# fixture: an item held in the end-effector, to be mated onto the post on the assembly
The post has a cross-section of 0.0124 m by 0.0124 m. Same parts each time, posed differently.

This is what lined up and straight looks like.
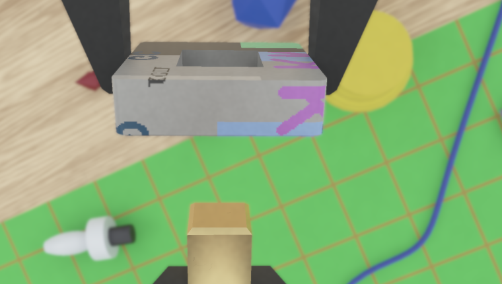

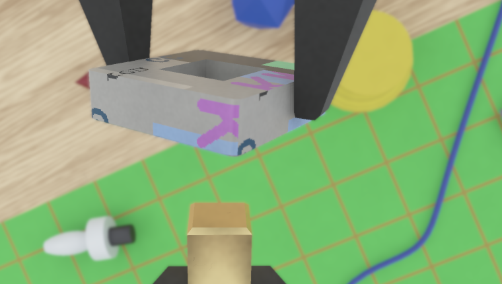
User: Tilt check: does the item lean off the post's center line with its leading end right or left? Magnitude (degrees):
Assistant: 1° left
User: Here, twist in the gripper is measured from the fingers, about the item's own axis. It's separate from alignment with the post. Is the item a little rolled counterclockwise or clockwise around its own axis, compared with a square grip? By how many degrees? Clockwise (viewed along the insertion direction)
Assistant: 8° clockwise
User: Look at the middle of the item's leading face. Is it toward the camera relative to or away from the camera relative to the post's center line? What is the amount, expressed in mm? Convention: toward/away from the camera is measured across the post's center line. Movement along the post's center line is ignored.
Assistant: 2.3 mm away
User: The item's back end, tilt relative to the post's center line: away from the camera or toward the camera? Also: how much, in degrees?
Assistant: 2° away
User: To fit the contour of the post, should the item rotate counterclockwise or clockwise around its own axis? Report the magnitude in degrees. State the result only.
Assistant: 36° counterclockwise
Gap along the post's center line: 19.9 mm
